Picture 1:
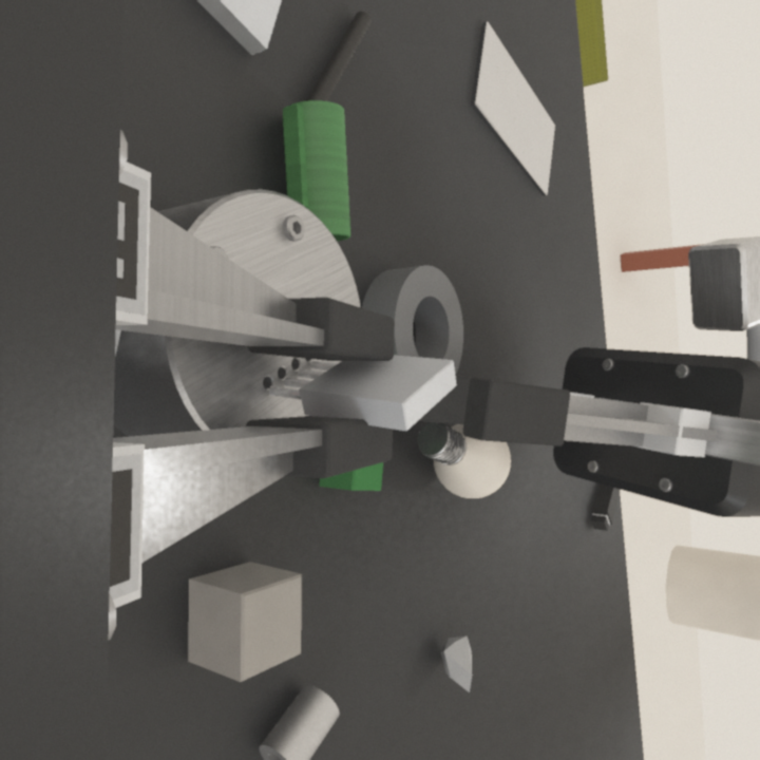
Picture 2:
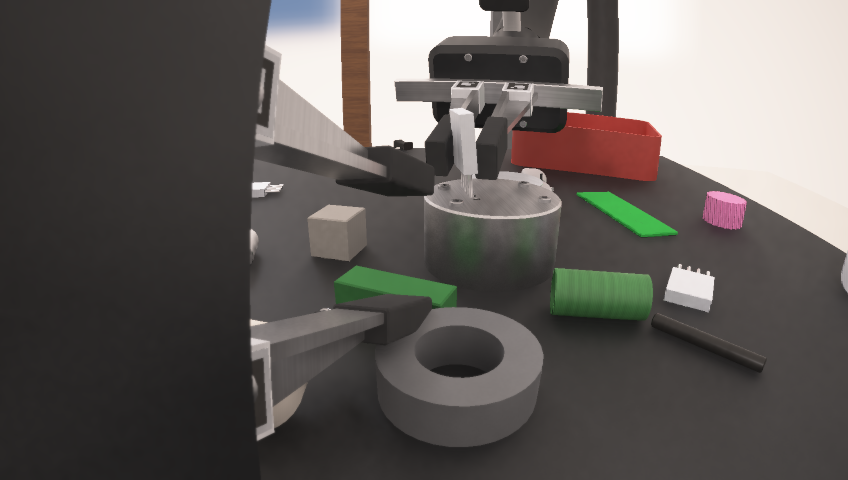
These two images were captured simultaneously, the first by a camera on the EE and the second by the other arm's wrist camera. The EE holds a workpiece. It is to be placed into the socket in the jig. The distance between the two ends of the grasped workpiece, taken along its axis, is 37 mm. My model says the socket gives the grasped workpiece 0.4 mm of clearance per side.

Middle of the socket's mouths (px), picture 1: (289, 368)
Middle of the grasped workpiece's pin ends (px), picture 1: (293, 377)
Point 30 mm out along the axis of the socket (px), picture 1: (394, 367)
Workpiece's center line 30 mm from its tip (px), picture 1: (401, 390)
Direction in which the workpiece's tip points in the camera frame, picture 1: [-0.83, -0.09, 0.55]
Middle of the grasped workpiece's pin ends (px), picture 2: (467, 192)
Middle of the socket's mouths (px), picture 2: (472, 194)
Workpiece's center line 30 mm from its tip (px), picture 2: (462, 127)
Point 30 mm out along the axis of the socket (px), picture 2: (473, 128)
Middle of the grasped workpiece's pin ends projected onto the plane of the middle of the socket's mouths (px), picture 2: (467, 194)
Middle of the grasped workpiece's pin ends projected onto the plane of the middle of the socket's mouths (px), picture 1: (290, 377)
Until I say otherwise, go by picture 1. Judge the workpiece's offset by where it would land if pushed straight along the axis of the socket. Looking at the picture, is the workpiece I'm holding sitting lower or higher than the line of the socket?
lower
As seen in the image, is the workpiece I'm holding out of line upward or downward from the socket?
downward
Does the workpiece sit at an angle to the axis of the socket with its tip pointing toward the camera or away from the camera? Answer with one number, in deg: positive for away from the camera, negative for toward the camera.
-3
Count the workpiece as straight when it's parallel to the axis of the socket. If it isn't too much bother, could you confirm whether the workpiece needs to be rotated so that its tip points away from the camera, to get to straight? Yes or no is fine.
Yes
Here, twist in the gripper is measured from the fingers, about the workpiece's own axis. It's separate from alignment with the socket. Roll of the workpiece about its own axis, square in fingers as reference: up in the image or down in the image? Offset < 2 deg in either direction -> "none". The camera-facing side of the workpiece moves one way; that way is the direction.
Down
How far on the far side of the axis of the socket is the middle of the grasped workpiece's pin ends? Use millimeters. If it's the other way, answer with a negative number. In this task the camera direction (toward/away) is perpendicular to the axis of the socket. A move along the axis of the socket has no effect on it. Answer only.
0.4
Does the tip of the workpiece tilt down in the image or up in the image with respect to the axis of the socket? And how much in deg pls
Up, 5 deg
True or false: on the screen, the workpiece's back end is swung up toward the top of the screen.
False
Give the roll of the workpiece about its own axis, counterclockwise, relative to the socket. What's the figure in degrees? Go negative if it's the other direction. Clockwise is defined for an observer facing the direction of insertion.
-1
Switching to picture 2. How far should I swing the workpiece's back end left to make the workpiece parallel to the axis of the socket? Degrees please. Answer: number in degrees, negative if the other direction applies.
-6
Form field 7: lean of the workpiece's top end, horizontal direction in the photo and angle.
Left, 6°
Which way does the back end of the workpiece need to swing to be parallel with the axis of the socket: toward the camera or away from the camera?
Away
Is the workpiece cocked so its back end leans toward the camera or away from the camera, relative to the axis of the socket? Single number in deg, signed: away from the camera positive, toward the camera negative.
-2
